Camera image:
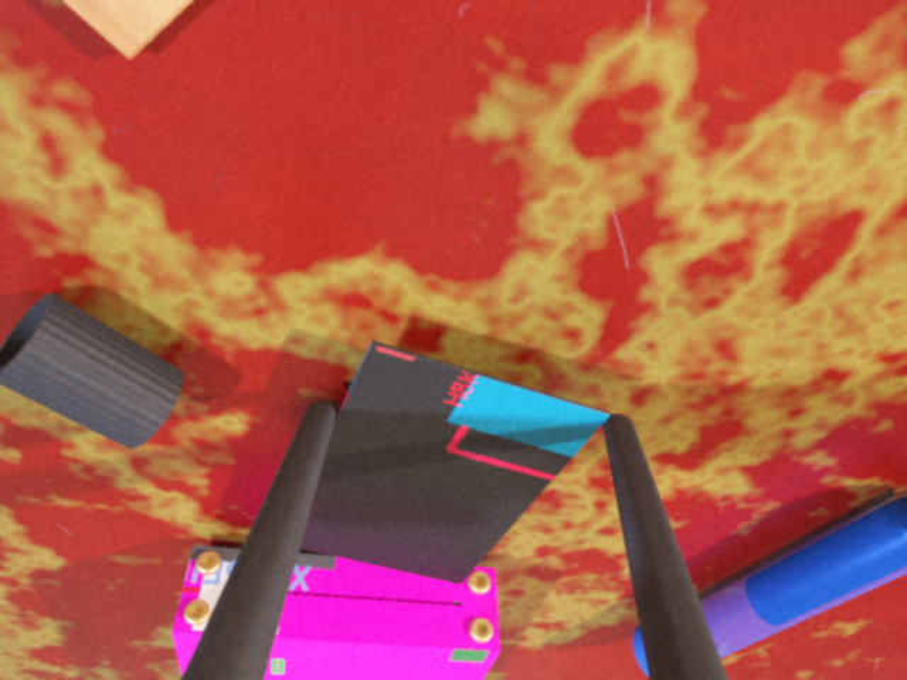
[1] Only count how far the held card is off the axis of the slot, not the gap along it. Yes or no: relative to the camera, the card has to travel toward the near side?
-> Yes
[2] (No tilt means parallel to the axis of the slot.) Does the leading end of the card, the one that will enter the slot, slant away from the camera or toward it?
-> toward
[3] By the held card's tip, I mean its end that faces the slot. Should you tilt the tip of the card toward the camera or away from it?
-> away
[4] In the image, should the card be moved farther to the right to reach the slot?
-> Yes
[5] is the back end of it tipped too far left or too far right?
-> right
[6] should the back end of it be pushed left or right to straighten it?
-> left
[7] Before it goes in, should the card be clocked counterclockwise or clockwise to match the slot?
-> counterclockwise
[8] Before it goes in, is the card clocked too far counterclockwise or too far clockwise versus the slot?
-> clockwise
